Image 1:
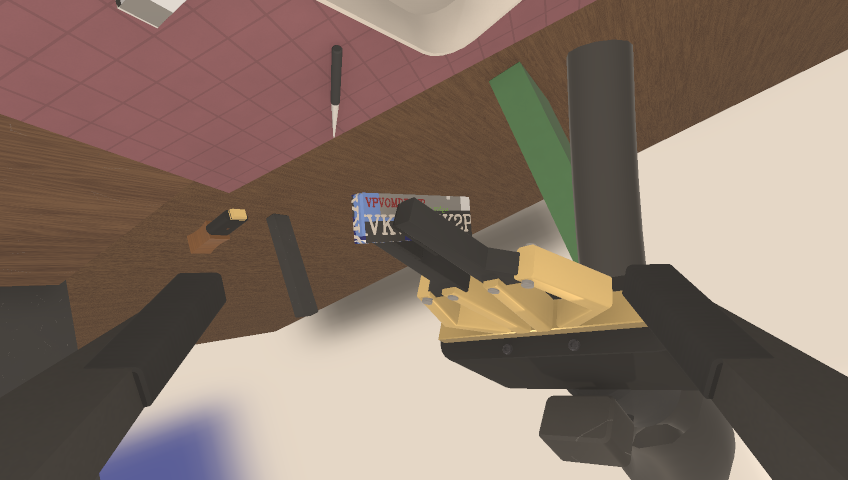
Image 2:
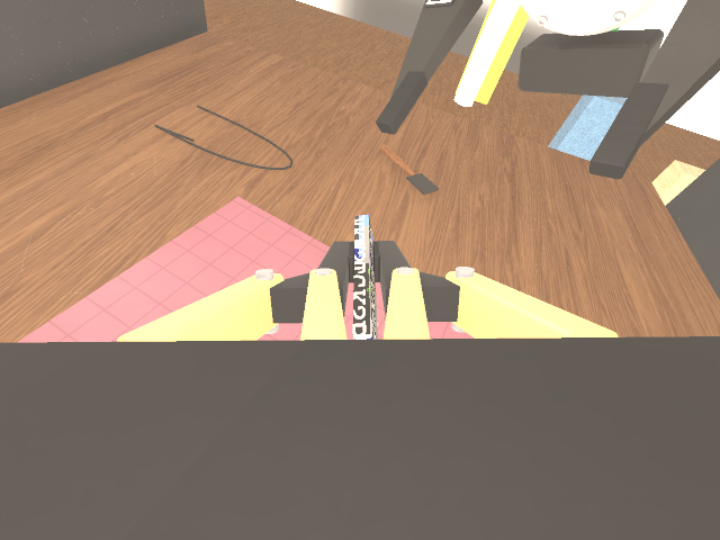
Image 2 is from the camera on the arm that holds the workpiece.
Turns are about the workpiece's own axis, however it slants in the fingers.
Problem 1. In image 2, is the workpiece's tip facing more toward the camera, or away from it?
away
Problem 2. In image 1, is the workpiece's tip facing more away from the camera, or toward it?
toward
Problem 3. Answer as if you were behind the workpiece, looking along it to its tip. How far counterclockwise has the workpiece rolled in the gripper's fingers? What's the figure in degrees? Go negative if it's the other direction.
+9
